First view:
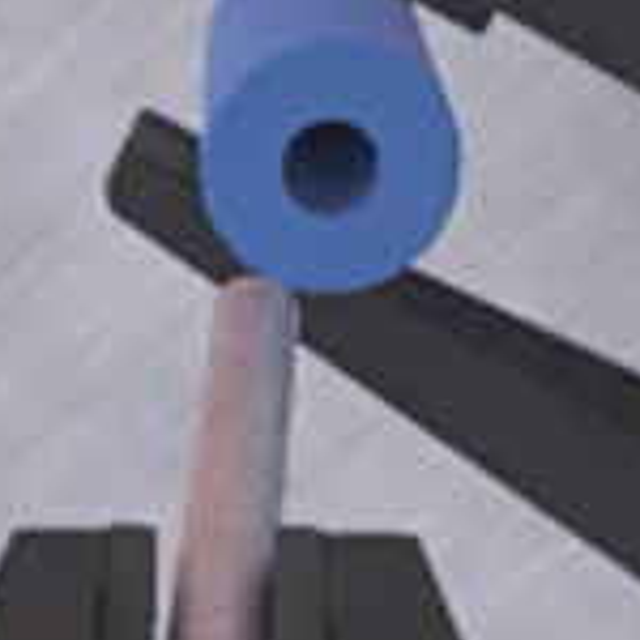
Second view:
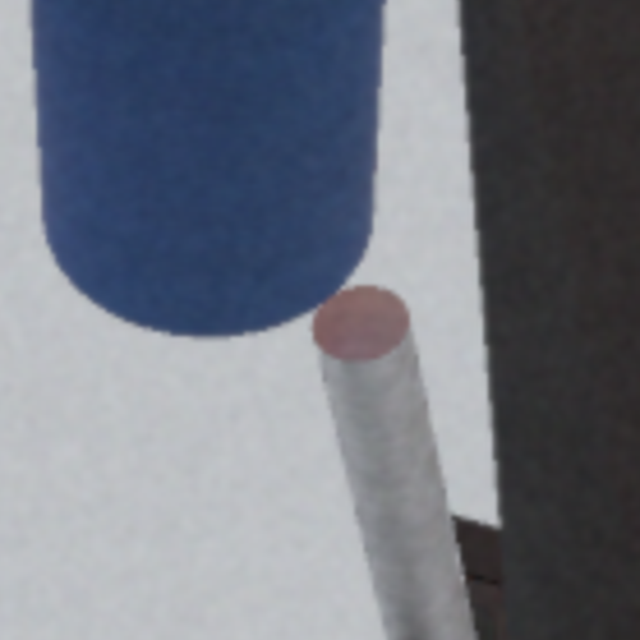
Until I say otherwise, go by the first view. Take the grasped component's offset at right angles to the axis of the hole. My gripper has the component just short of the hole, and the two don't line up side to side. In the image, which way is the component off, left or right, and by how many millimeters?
Left, 5 mm
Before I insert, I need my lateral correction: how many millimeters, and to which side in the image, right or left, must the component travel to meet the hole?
5 mm, right
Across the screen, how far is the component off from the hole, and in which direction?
5 mm to the left
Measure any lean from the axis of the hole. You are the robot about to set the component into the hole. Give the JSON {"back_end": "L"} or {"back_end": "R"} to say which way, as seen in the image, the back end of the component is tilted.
{"back_end": "L"}
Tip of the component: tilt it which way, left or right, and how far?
4° to the left
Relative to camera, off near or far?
Far
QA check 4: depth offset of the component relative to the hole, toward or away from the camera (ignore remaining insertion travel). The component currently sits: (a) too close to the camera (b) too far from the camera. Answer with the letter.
b
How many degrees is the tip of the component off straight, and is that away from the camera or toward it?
10°, toward the camera
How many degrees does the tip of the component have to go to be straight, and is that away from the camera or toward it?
10°, away from the camera
